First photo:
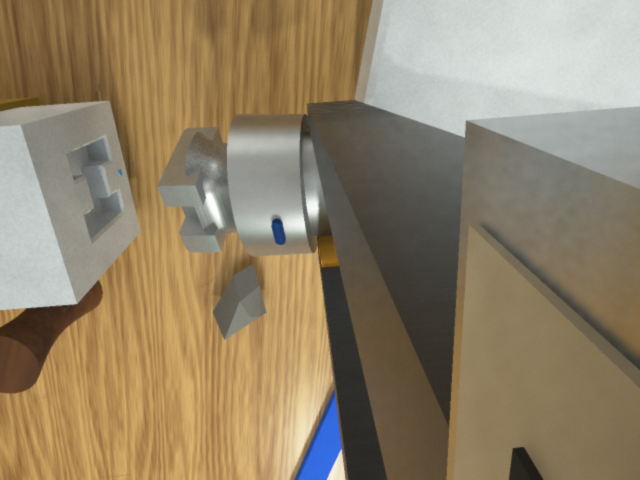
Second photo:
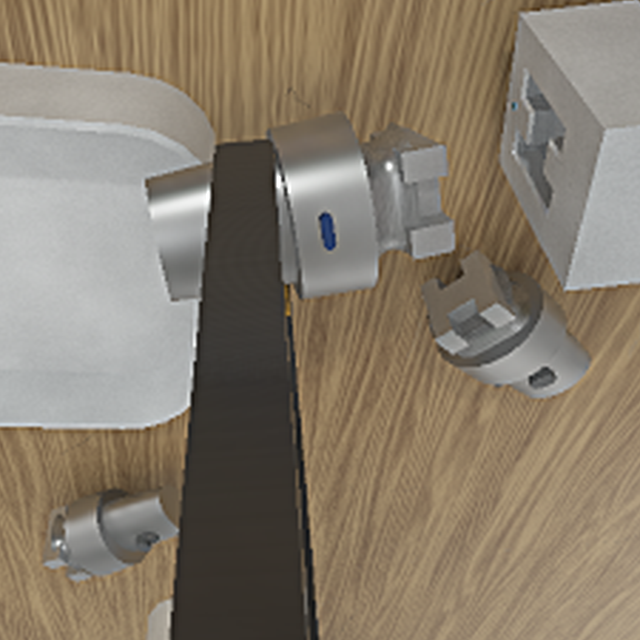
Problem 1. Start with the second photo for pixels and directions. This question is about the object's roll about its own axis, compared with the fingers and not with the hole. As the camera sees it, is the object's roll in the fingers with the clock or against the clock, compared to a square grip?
against the clock

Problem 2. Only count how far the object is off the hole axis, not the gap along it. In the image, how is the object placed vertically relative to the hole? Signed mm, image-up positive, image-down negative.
-6.8 mm

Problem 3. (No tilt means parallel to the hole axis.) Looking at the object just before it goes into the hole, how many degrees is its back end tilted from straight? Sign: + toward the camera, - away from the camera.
+7°

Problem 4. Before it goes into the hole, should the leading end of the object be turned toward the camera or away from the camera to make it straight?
toward

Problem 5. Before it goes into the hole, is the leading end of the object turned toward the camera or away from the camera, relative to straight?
away

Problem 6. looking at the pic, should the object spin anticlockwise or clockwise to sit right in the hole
clockwise

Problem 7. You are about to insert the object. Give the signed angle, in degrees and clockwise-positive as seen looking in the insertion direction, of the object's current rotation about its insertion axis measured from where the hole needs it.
-24°

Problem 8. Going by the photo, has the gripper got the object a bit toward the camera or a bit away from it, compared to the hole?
A bit toward the camera, 8.3 mm.

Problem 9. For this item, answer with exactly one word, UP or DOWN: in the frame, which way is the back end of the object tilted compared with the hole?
DOWN

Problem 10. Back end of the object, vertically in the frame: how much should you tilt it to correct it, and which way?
5°, up

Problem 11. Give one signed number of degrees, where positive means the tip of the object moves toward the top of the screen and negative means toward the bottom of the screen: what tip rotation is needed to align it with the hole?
-5
